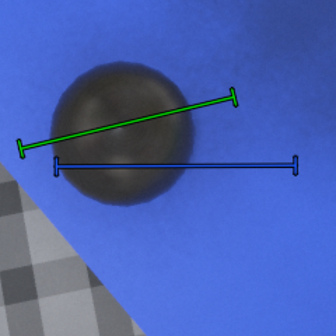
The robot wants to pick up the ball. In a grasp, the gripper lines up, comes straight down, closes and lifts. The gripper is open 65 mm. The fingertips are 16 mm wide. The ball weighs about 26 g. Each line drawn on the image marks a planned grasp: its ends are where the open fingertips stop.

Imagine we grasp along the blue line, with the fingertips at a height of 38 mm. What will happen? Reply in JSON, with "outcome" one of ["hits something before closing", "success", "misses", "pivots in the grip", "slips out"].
{"outcome": "slips out"}
